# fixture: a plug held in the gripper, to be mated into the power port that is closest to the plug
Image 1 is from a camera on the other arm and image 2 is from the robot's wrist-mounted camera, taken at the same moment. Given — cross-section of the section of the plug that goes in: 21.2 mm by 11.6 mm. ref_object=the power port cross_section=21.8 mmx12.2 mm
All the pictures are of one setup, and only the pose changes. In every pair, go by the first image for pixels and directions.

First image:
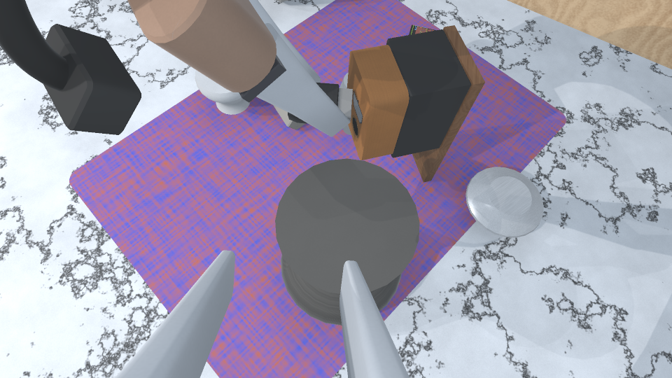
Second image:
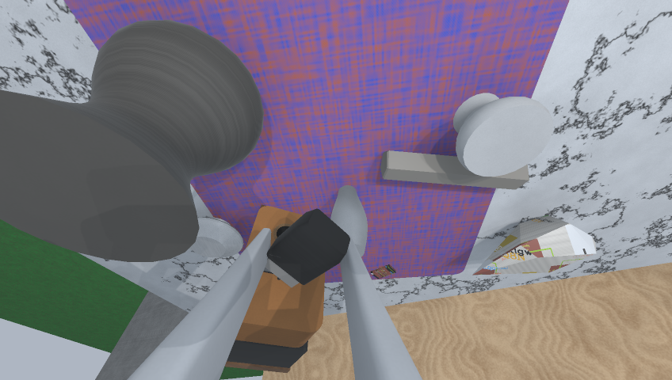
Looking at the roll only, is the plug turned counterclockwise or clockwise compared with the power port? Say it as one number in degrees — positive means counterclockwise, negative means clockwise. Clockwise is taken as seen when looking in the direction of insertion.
-17
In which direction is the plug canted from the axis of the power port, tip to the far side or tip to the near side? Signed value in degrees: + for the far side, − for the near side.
-10
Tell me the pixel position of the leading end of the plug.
(351, 106)
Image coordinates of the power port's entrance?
(357, 109)
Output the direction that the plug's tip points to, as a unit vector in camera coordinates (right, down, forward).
[1.00, 0.07, 0.01]

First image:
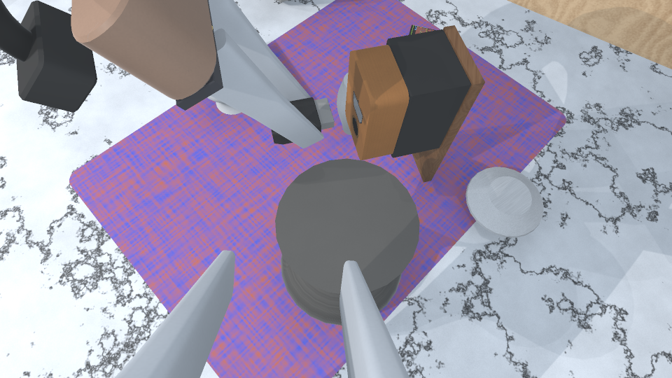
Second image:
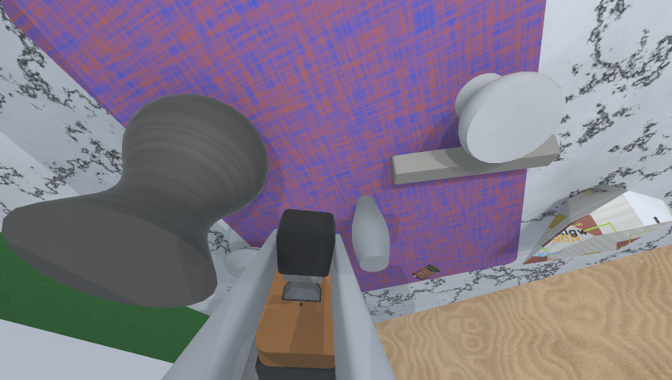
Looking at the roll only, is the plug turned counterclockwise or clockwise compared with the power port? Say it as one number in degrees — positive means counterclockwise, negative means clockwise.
0
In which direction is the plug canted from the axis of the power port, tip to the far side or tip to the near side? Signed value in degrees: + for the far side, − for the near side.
0
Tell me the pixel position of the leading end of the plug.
(330, 114)
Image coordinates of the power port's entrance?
(357, 109)
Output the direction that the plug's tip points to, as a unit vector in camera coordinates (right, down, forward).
[0.97, -0.21, 0.13]
